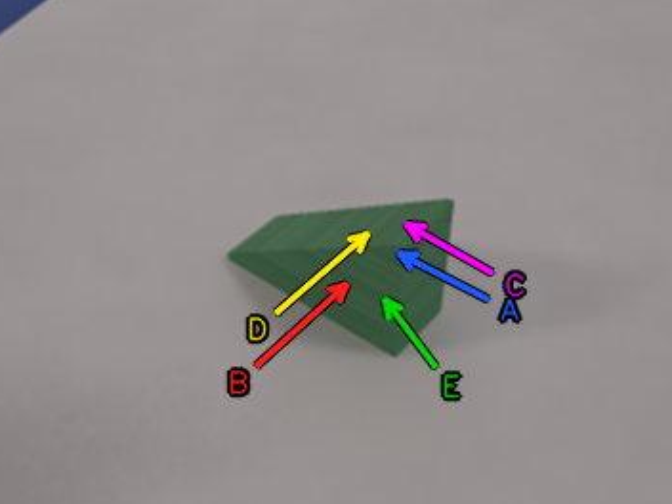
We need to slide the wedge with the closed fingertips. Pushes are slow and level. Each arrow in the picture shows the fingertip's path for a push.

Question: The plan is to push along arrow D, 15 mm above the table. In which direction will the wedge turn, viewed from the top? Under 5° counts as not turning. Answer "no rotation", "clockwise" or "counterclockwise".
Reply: clockwise
